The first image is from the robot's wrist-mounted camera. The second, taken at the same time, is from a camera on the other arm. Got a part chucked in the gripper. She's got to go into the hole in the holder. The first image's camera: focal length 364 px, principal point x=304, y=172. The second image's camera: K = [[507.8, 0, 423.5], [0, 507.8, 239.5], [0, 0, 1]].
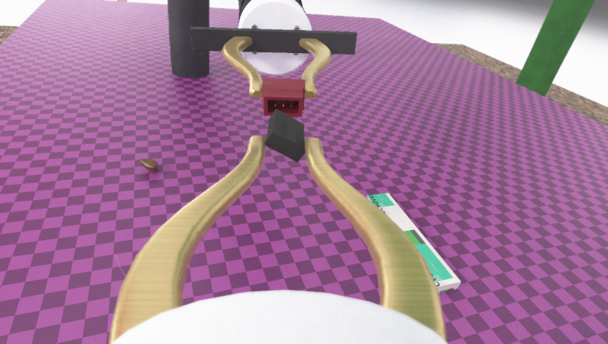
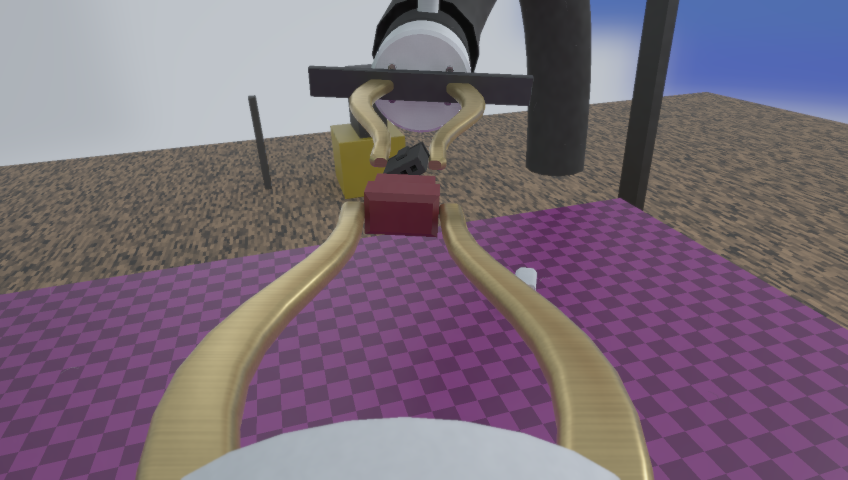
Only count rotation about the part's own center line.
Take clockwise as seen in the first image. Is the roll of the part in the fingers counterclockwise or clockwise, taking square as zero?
Clockwise
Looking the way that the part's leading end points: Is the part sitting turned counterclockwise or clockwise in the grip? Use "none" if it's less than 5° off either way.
Clockwise
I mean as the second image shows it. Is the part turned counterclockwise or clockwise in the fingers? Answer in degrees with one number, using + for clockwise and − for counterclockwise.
-31
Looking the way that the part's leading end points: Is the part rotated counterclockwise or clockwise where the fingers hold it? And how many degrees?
Clockwise, 31°
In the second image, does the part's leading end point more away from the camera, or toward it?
Toward
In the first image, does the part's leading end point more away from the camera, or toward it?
Away
